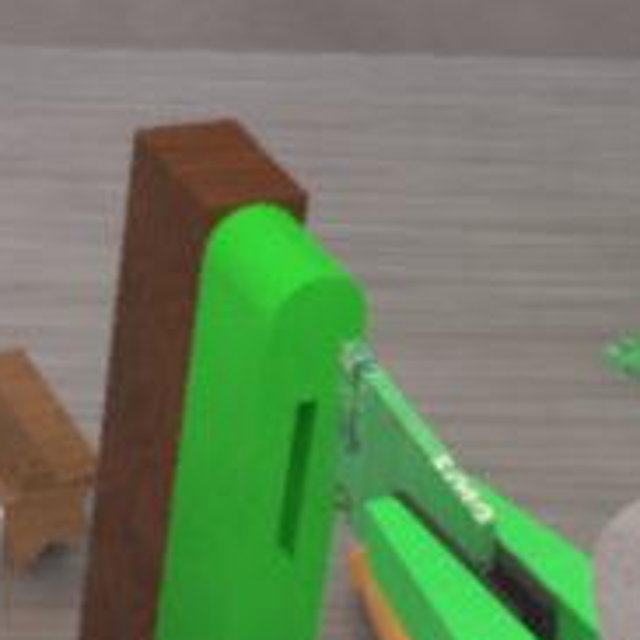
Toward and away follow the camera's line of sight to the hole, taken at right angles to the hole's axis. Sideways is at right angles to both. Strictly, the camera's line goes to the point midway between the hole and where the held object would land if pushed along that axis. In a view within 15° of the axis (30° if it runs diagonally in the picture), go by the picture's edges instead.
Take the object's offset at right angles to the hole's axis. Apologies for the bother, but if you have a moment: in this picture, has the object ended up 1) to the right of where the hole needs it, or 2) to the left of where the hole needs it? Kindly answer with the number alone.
1

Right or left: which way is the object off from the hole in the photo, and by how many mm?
Right, 9.5 mm

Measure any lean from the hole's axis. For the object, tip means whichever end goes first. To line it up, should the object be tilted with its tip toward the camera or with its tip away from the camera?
Tilt it 4.2° with its tip away from the camera.

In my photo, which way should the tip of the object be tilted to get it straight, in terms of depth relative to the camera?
Away from the camera

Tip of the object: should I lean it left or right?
Left.

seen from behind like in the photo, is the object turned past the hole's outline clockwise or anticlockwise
anticlockwise

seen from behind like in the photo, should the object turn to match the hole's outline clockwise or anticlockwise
clockwise

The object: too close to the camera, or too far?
Too close

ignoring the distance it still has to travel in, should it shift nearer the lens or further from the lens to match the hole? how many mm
further from the lens, 14.0 mm

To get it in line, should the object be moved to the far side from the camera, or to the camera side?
To the far side from the camera, 14.0 mm.
